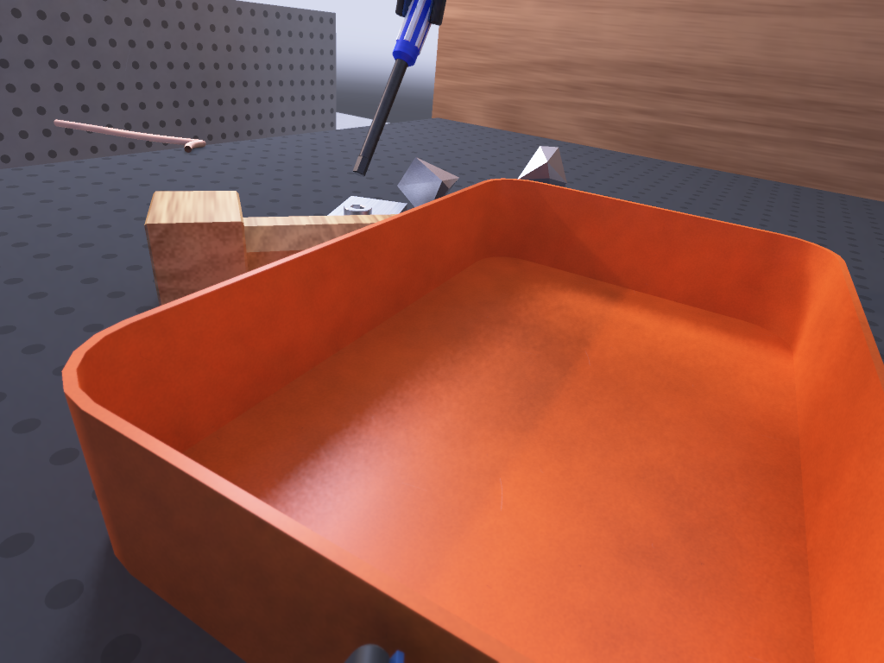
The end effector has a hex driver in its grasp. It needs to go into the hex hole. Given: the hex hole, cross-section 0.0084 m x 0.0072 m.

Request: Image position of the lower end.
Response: (358, 174)
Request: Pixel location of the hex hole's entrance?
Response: (358, 206)
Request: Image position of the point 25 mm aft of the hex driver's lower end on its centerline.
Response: (373, 135)
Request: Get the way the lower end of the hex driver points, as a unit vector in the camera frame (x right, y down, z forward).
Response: [-0.35, 0.94, -0.04]
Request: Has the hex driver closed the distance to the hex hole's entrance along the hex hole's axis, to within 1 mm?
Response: No
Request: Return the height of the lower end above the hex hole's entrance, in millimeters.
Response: 19.5
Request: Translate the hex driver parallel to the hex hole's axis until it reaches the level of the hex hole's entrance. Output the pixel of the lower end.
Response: (358, 206)
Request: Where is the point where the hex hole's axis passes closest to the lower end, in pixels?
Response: (358, 174)
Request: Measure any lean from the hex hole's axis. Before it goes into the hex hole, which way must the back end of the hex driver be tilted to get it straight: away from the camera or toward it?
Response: The back end must be tilted 29° toward the camera.
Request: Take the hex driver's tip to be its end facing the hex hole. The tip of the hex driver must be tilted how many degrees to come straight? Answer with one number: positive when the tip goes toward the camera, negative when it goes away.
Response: -29°
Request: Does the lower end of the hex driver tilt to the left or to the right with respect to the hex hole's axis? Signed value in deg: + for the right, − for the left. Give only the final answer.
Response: -20
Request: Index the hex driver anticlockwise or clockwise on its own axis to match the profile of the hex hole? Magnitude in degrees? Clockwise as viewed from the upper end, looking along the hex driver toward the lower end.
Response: Can't tell exactly from this view: probably between 14 deg clockwise and 22 deg anticlockwise. I'd look again from closer, or from another side.
